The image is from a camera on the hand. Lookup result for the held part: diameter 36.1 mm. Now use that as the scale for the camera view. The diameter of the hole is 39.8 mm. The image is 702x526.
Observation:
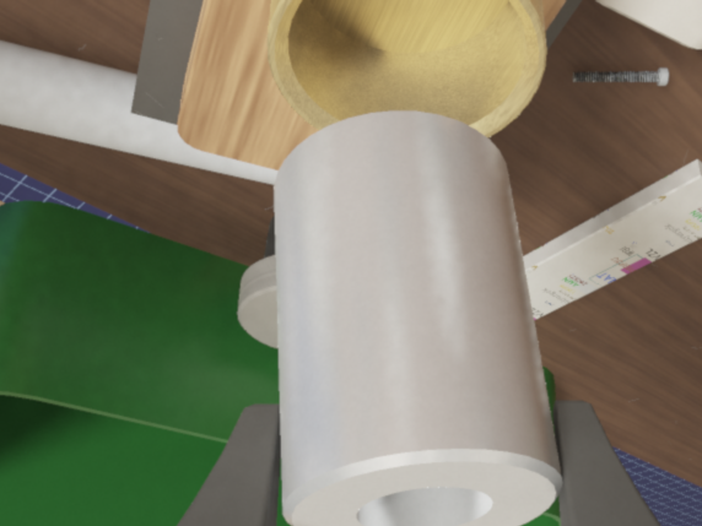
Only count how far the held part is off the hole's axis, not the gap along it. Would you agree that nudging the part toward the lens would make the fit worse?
No

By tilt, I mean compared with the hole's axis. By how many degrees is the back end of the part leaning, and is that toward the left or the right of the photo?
5.6°, toward the right.

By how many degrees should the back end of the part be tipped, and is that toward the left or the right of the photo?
5.6°, toward the left.

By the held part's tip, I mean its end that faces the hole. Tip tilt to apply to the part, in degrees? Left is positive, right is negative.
-5.6°

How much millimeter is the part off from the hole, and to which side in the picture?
2 mm to the left
